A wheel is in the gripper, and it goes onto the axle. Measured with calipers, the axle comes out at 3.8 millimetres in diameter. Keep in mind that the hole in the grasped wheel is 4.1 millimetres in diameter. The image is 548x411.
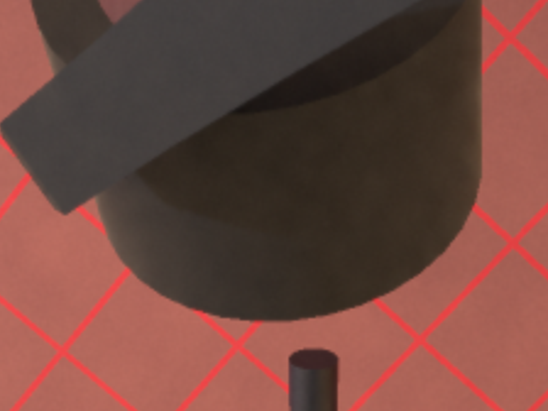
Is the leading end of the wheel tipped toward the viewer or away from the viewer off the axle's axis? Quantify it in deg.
26 deg away

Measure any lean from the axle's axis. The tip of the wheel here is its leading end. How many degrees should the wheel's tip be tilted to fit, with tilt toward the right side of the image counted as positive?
-6°

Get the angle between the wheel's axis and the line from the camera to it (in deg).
46

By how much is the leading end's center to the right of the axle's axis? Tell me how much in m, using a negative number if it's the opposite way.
-0.0017

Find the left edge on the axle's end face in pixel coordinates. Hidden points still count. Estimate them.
(288, 358)

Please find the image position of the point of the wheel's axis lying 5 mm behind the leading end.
(281, 127)

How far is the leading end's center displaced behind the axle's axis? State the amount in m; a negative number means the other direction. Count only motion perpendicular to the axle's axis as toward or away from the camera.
0.0014

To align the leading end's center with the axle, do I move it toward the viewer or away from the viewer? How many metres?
0.0014 m toward

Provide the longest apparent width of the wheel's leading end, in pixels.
381

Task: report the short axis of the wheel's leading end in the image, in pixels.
275

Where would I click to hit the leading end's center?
(289, 179)

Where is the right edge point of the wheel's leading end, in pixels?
(481, 164)

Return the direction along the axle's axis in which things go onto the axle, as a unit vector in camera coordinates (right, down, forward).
[0.00, 0.83, 0.56]

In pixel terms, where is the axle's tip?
(313, 358)

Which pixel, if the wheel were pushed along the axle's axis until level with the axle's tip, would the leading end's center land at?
(291, 351)

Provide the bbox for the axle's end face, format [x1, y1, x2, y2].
[289, 348, 338, 369]
